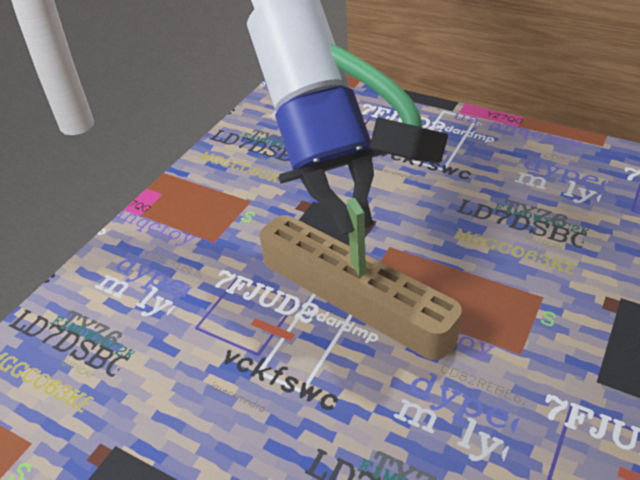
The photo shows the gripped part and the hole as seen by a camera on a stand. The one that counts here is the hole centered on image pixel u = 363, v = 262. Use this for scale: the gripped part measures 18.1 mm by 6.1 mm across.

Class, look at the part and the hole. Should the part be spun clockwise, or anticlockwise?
anticlockwise
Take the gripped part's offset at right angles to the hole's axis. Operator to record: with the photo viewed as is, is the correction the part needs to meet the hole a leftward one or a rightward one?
Rightward
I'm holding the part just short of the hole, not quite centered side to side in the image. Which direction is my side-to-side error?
Leftward.
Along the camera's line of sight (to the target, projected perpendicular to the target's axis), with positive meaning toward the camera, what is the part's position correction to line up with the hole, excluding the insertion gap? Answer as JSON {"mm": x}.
{"mm": -16.2}
